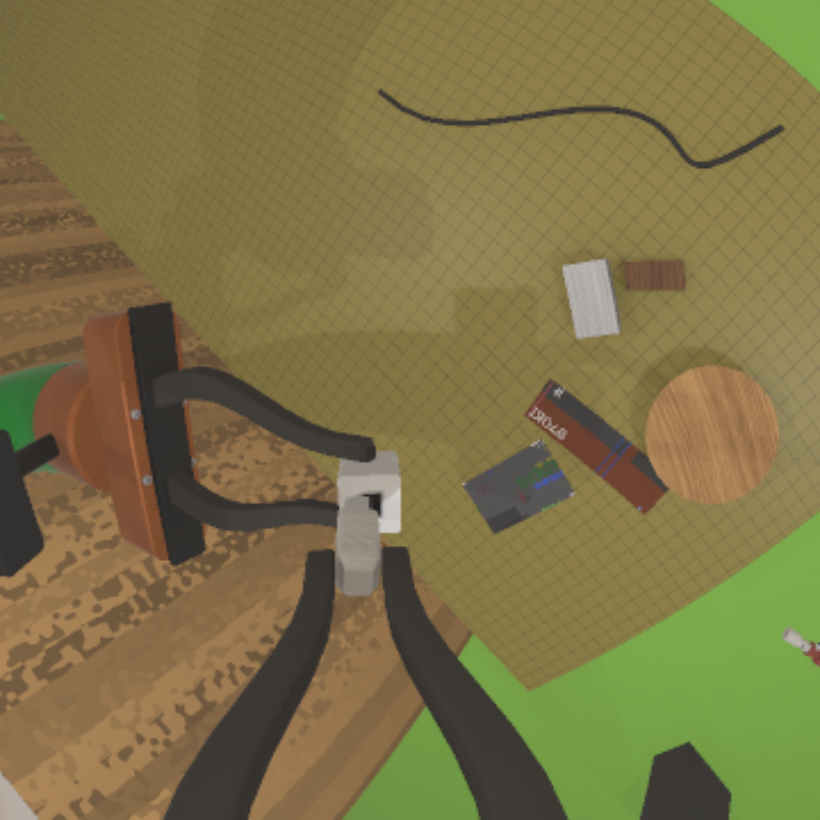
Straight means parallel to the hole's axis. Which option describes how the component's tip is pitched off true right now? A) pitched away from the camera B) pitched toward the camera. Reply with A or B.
B
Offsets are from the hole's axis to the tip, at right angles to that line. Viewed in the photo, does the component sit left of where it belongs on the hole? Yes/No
Yes
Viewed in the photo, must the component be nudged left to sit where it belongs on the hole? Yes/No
No
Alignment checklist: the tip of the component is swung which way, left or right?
left
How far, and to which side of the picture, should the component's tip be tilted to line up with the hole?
3° to the right
